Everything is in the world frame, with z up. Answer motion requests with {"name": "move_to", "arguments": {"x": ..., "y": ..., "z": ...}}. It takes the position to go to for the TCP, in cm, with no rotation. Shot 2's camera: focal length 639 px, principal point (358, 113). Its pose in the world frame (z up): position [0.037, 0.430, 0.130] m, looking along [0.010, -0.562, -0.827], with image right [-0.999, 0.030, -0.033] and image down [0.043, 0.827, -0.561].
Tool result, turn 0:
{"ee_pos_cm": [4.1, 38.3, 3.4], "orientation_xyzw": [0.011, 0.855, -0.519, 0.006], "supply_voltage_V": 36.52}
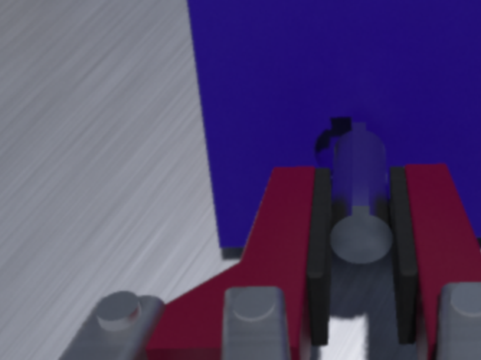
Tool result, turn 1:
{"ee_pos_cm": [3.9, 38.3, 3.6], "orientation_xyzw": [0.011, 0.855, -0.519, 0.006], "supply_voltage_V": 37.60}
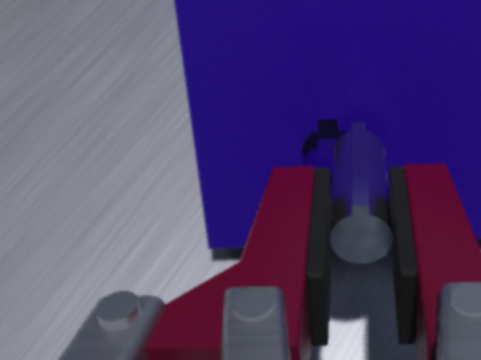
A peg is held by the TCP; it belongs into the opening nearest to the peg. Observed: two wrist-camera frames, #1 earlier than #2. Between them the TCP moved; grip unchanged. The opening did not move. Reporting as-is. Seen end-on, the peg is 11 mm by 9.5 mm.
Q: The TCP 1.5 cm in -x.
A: {"name": "move_to", "arguments": {"x": 2.4, "y": 38.3, "z": 3.6}}
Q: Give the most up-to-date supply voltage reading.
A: 37.60 V
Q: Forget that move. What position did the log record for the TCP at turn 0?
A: [4.1, 38.3, 3.4]
